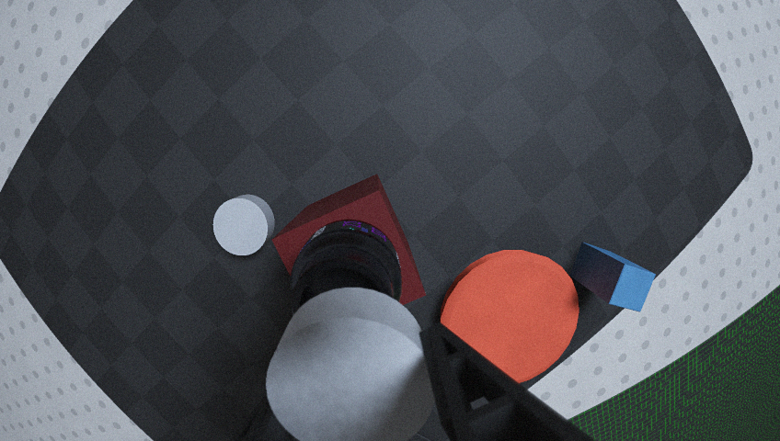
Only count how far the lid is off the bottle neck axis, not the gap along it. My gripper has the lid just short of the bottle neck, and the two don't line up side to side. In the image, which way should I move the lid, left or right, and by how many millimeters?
Left, 5.5 mm
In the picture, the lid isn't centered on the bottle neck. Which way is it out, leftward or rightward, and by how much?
Rightward, 5.5 mm
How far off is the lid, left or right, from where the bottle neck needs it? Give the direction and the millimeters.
5.5 mm right
